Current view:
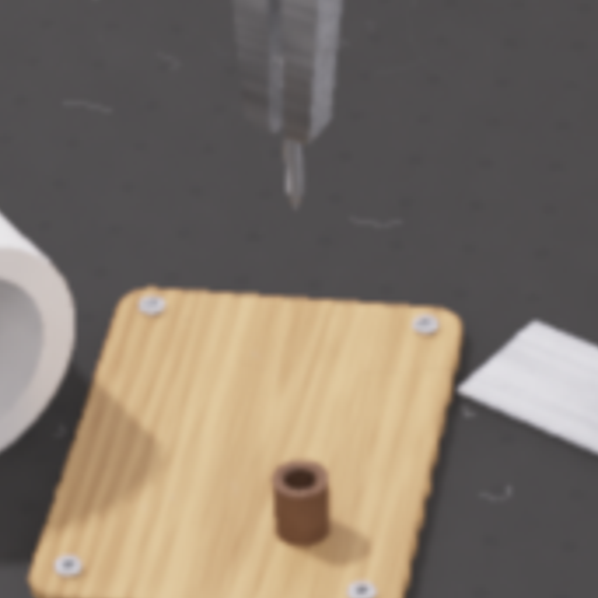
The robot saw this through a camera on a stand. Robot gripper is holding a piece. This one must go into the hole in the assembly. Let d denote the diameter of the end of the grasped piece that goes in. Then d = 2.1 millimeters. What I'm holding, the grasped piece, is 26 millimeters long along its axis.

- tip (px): (296, 209)
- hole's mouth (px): (300, 477)
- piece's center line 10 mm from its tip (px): (293, 148)
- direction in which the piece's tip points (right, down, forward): [0.11, 0.73, 0.67]
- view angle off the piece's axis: 53°
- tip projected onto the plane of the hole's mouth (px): (308, 487)

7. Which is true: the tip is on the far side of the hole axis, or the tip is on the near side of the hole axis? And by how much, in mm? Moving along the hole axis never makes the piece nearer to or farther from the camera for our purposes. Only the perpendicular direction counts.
2.2 mm to the near side

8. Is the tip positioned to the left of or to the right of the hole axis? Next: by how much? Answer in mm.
1.1 mm right
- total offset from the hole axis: 2.5 mm
